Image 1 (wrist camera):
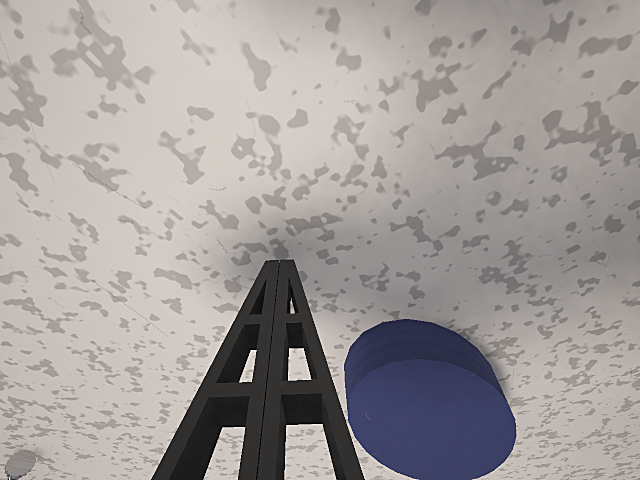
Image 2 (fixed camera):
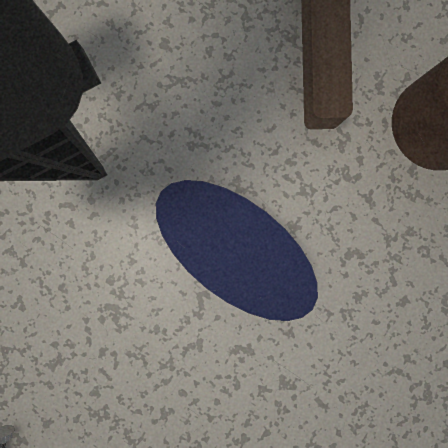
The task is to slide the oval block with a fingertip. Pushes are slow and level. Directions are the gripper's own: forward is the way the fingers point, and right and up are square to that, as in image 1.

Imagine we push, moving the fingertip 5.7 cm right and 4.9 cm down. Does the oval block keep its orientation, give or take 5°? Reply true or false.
false

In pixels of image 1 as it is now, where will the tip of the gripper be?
[443, 359]

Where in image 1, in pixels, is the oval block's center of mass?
[431, 417]
